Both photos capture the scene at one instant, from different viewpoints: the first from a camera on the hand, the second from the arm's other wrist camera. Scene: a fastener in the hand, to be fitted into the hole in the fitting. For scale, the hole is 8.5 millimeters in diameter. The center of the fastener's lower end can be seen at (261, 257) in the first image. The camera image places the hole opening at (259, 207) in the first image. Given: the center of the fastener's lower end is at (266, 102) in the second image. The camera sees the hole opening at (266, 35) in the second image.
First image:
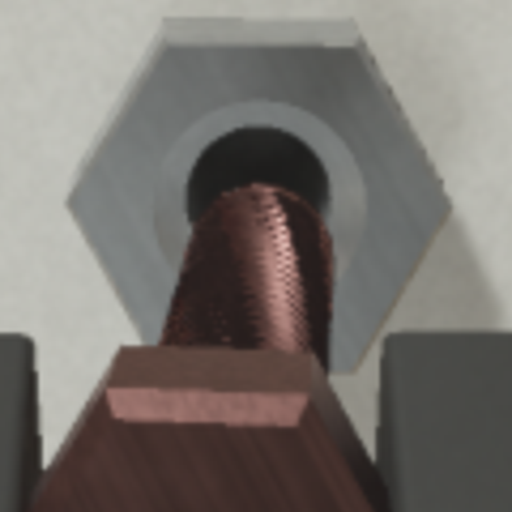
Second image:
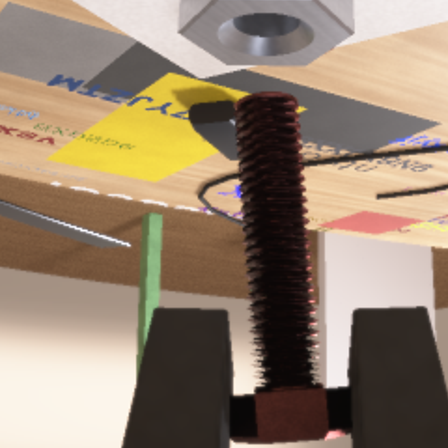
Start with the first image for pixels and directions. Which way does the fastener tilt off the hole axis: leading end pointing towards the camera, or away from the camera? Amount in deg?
2 degrees away

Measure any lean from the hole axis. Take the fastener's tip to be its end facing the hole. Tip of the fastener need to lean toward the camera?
Yes
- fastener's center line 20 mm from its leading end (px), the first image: (238, 386)
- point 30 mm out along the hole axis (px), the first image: (276, 403)
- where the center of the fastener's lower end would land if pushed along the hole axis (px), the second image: (266, 35)
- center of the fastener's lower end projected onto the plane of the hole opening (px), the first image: (257, 209)
